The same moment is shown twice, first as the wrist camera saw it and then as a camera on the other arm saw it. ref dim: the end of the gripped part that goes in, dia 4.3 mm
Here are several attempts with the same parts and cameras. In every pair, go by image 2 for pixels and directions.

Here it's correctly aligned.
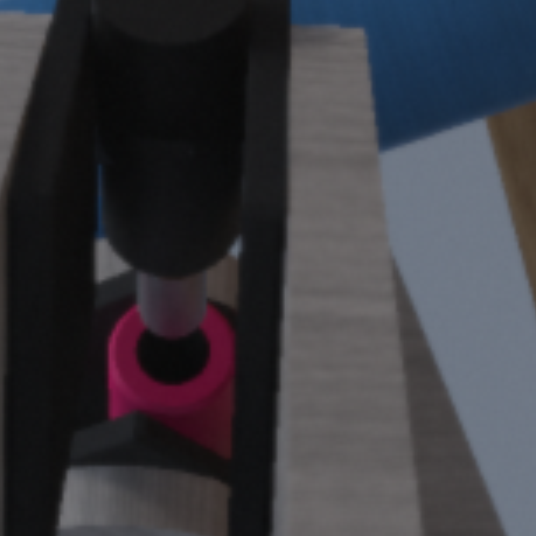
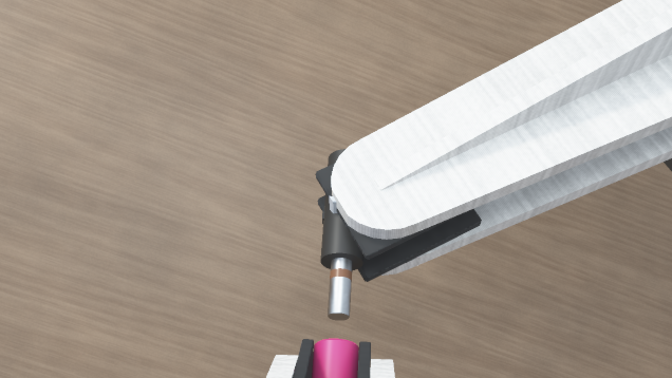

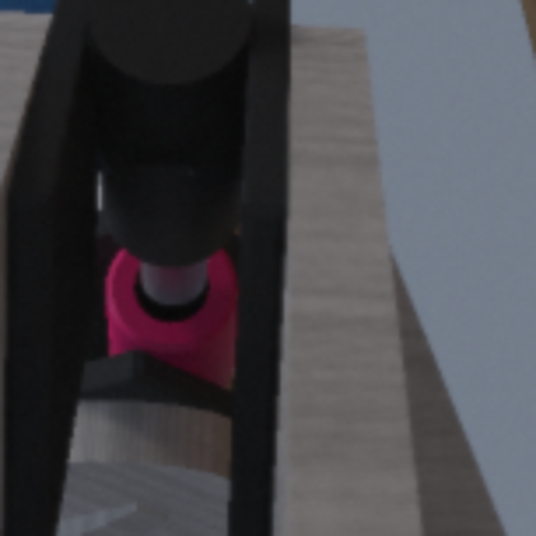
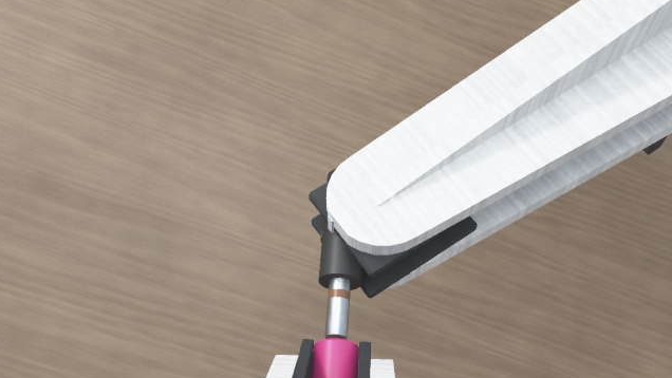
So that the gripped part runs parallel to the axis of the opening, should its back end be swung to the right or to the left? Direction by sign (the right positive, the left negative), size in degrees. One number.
-1
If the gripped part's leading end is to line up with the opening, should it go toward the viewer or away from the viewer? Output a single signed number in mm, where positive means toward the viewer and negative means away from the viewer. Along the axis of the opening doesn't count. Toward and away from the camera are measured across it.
0
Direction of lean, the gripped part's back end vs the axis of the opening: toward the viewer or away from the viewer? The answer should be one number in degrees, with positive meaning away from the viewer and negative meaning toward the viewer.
0

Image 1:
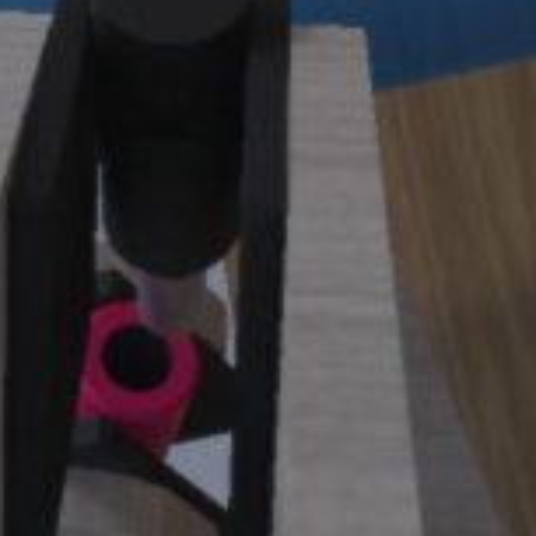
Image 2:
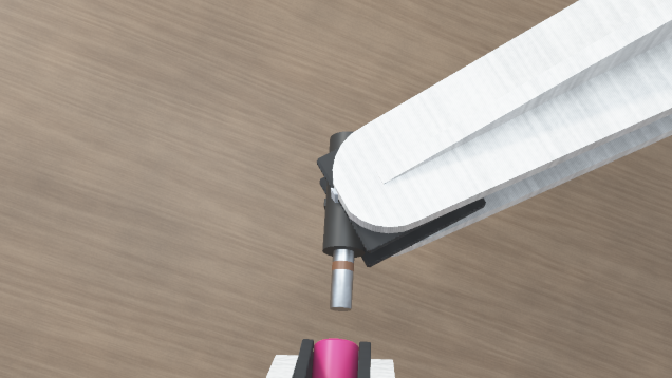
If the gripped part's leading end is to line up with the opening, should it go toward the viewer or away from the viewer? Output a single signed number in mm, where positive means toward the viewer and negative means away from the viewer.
+1
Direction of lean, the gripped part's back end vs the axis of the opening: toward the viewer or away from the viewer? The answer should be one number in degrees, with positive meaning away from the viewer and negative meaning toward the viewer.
-10

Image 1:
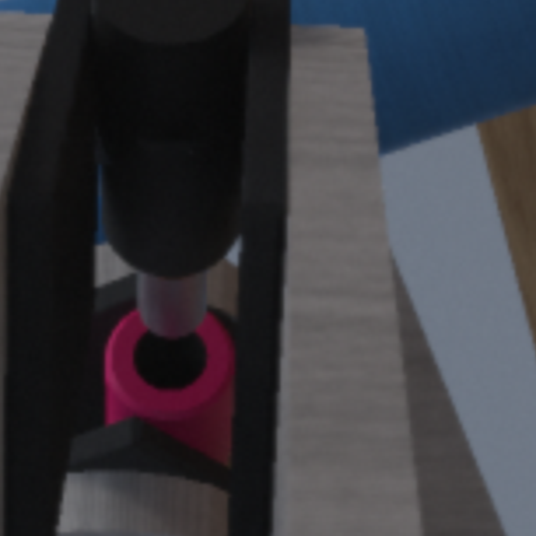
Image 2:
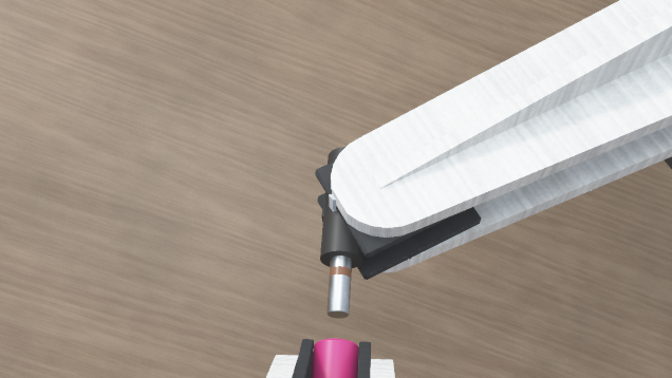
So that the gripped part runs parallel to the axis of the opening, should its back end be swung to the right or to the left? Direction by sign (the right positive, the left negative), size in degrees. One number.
0
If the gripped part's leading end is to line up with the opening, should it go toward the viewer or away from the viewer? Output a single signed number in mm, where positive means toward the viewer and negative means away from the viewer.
0
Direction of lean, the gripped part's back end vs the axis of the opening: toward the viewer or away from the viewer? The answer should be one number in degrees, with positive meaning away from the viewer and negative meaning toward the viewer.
0
